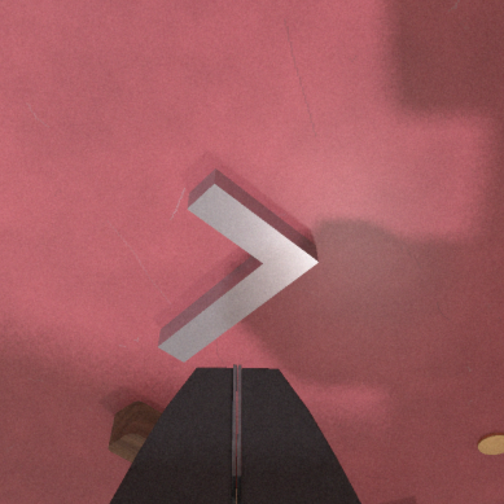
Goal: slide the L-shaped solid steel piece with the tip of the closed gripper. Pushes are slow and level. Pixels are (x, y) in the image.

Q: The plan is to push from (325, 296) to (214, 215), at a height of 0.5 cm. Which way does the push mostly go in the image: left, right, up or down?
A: left

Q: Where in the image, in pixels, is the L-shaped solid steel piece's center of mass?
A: (235, 274)

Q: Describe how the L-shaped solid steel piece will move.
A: It slides, and turns counterclockwise by about 50° (seen from above).
